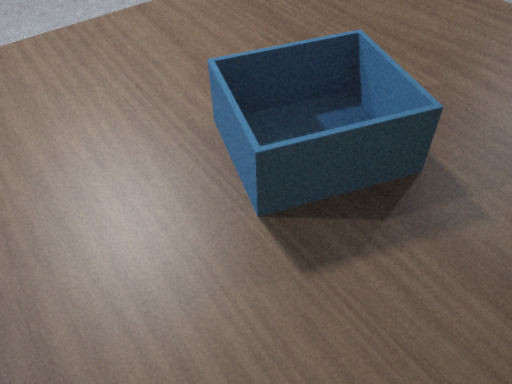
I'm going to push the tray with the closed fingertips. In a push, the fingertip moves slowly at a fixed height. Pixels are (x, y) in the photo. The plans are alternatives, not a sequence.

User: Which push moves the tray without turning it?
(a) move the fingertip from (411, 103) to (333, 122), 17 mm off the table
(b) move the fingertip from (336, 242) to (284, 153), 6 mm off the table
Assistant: (a)

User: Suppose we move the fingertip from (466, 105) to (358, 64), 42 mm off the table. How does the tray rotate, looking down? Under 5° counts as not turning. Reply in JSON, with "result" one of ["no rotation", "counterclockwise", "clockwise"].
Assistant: {"result": "counterclockwise"}

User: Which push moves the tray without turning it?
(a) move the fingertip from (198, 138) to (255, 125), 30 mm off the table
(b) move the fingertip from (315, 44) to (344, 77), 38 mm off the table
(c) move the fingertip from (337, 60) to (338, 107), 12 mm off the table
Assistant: (a)
